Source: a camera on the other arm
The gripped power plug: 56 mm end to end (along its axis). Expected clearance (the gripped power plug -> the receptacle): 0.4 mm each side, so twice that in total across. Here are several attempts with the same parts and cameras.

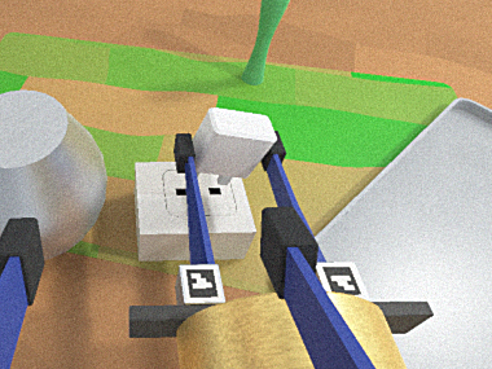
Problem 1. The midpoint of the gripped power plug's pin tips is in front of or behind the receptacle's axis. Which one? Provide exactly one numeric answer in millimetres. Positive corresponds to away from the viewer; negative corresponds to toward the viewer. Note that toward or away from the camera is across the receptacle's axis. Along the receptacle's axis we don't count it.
-1
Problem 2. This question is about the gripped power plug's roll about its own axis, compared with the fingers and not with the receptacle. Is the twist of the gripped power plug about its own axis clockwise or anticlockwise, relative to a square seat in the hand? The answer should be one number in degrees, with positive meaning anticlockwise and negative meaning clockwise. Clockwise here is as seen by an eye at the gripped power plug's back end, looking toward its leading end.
0.1

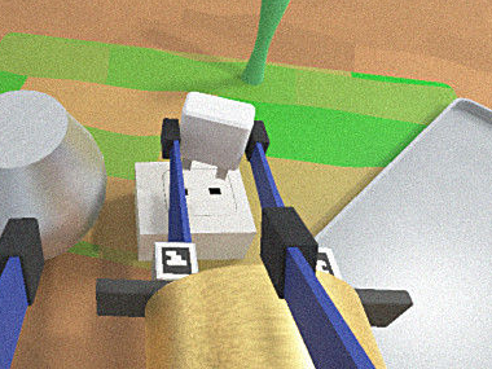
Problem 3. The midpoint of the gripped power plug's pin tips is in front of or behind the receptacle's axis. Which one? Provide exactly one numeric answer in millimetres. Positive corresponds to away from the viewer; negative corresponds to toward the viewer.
0
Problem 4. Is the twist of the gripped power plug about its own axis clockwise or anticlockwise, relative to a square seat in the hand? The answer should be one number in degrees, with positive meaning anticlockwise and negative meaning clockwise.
-17.8

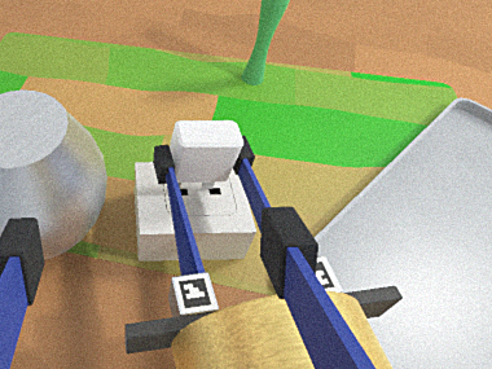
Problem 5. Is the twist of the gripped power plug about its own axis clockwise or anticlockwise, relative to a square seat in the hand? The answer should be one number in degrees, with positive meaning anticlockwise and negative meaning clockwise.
-4.2

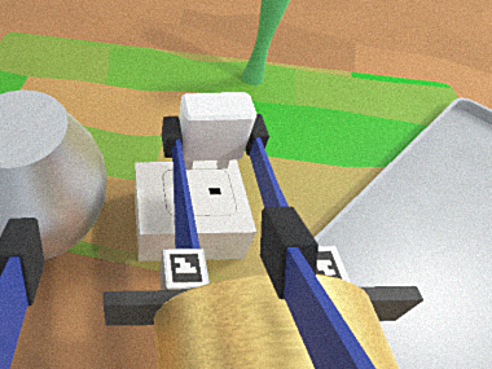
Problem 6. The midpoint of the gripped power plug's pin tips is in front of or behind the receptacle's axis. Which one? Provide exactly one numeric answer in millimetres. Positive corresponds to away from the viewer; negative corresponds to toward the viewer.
0
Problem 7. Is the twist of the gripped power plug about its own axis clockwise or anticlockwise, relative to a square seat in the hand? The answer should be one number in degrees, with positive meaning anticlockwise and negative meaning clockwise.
0.0

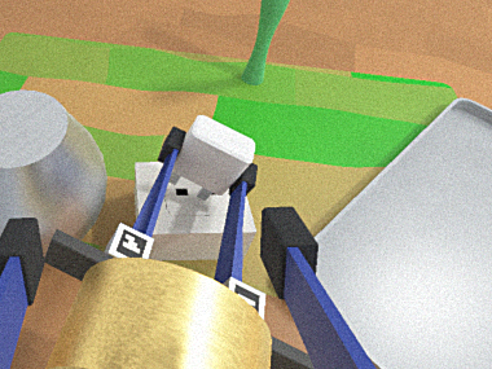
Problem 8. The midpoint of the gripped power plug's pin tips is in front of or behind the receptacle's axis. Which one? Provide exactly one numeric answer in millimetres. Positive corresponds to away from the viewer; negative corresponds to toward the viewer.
-3
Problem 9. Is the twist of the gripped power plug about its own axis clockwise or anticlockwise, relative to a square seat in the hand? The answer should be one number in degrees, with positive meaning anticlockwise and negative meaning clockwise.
-2.5

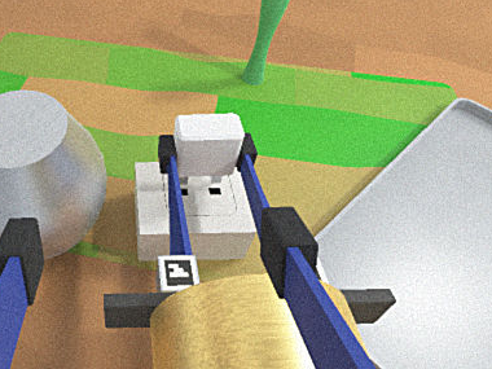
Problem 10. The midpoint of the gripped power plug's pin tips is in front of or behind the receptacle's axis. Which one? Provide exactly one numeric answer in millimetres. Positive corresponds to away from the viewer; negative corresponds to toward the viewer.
4
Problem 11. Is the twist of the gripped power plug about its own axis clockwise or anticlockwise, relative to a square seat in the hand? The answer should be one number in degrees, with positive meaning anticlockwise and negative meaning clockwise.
0.0

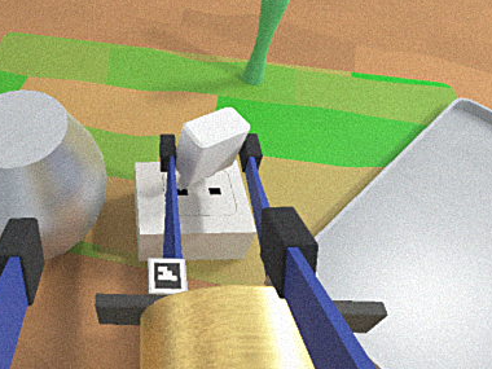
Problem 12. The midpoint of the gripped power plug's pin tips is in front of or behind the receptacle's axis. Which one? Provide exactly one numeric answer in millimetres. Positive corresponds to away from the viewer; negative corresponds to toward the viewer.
3
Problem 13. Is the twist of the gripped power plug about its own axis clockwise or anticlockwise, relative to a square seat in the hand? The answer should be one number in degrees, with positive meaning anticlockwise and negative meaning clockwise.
30.7

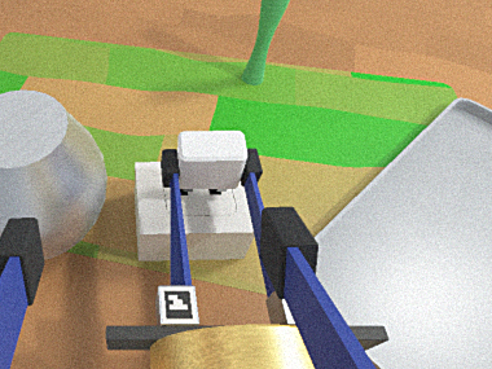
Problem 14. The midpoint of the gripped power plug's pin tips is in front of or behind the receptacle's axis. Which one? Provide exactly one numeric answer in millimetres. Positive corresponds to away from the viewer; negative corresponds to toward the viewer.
2
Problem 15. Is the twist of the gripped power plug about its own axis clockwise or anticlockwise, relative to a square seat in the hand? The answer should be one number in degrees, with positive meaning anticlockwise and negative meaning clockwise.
-2.7
